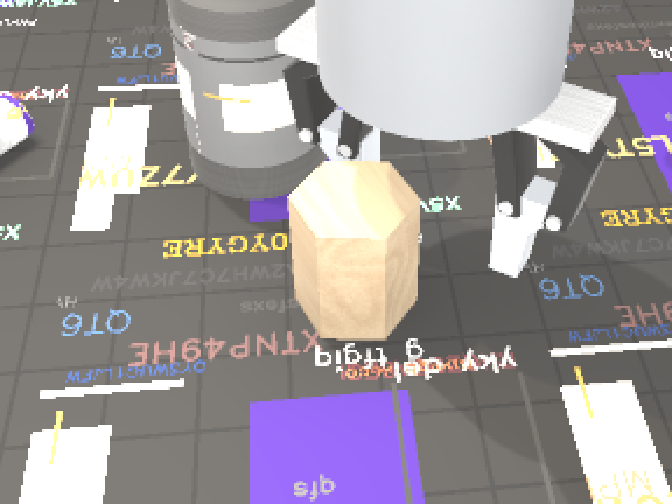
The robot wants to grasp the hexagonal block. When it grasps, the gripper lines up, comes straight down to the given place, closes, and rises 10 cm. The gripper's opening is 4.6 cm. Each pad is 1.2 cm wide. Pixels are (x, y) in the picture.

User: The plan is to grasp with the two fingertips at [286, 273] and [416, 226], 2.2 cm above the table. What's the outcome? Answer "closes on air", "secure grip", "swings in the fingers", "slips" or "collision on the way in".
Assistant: secure grip
